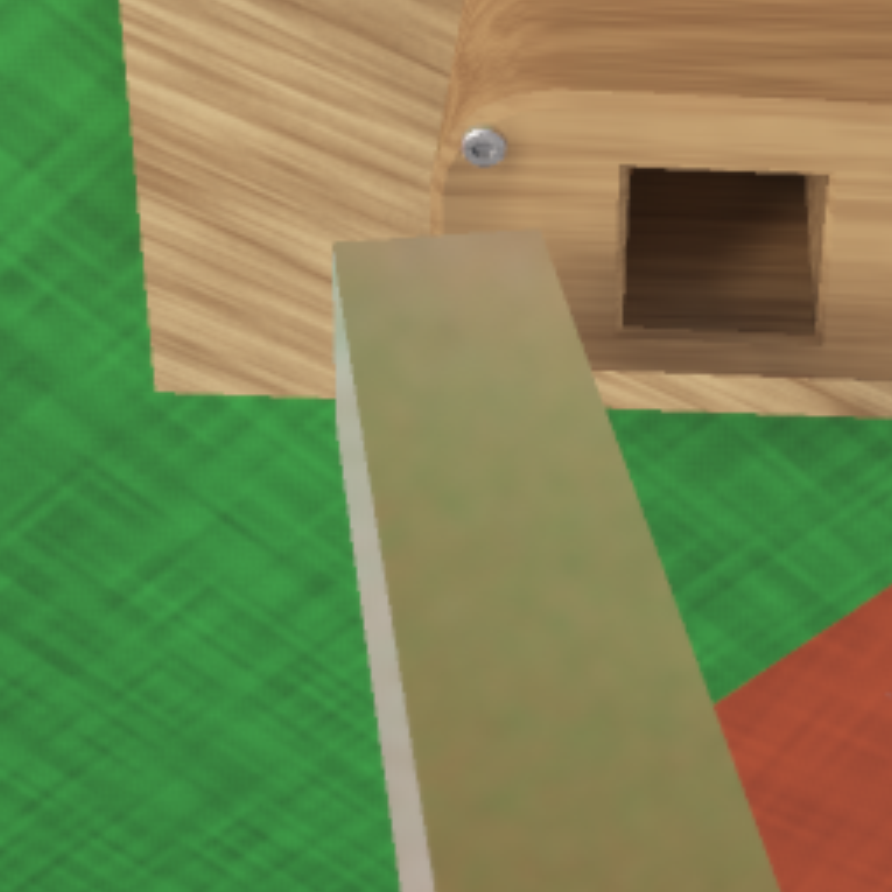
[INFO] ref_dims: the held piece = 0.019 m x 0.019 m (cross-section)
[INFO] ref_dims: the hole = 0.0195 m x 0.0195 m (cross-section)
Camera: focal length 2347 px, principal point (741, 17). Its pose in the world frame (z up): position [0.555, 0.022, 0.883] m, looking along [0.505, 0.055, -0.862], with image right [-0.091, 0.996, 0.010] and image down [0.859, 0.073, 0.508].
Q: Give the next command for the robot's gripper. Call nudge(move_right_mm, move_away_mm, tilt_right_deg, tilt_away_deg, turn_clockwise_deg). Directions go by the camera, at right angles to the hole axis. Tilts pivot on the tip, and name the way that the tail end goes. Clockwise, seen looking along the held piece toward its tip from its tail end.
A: nudge(26.8, 0.0, -11, 12, 0)
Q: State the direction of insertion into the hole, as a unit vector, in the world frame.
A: [0.00, 0.00, -1.00]
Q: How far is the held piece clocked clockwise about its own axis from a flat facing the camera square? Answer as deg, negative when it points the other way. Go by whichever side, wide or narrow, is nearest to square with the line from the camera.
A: 11
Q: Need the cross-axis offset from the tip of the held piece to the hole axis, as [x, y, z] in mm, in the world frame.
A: [0.1, 26.8, 0.0]
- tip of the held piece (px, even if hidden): (437, 326)
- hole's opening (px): (723, 257)
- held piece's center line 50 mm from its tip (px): (509, 627)
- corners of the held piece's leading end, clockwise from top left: (338, 245), (531, 233), (531, 403), (343, 418)
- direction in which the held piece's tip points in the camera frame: [-0.23, -0.32, 0.92]
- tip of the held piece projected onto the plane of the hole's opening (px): (451, 238)
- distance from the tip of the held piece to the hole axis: 27 mm
